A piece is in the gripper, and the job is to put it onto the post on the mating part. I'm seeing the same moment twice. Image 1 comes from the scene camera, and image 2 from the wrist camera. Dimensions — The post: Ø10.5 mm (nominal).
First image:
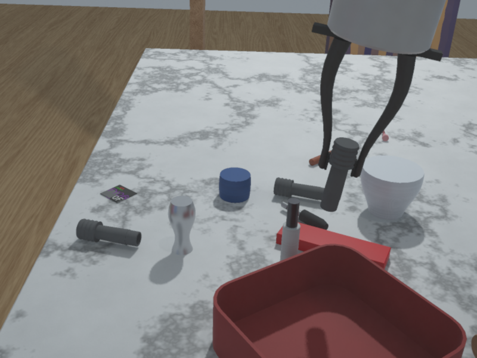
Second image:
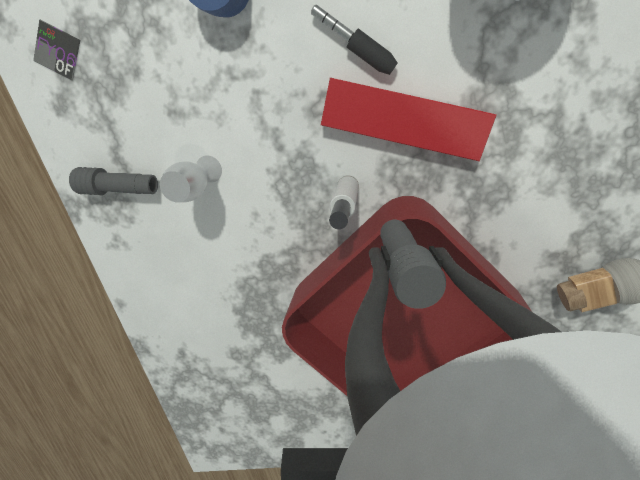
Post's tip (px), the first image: (293, 200)
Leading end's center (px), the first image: (328, 207)
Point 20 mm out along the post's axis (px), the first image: (295, 180)
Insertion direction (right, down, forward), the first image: [-0.03, 0.88, 0.47]
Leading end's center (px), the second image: (393, 232)
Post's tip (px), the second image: (338, 220)
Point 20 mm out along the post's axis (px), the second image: (334, 233)
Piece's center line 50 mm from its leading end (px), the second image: (414, 273)
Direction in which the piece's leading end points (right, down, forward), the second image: [0.00, -0.37, 0.93]
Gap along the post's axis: 1 mm
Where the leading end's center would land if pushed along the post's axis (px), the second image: (393, 231)
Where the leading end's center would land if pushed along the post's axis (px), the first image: (328, 208)
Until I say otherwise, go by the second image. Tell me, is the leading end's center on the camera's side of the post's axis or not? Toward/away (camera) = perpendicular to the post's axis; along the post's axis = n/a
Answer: No
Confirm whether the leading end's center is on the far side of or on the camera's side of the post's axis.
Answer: Far side
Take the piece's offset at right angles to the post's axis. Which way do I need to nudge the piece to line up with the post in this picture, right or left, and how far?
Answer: Left, 30 mm
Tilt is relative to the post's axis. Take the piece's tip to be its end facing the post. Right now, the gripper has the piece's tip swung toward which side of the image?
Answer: Left
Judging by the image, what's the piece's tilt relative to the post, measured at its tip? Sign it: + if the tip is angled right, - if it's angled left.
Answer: -8°
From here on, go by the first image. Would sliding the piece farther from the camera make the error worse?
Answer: No
